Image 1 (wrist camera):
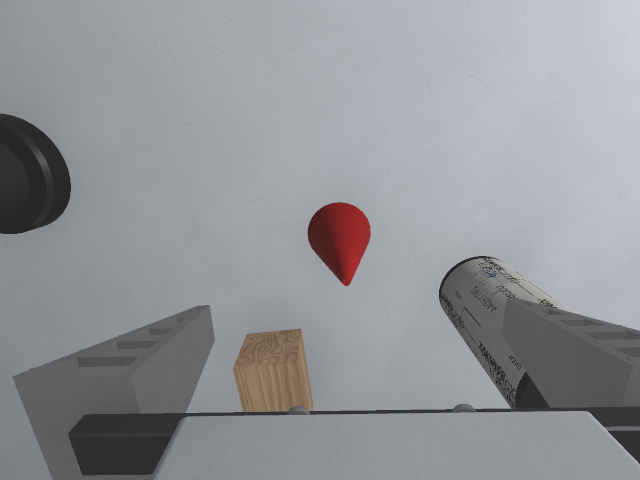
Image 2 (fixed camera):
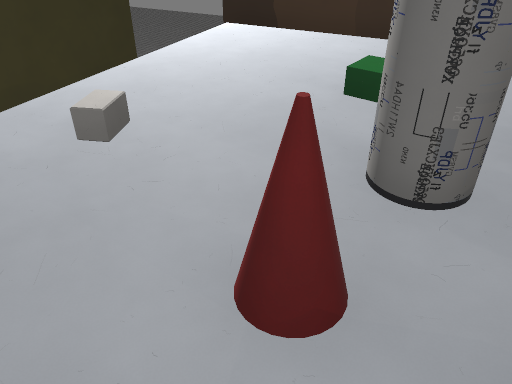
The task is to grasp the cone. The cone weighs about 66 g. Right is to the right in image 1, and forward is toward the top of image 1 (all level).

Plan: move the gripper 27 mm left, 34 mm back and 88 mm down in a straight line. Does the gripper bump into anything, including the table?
No
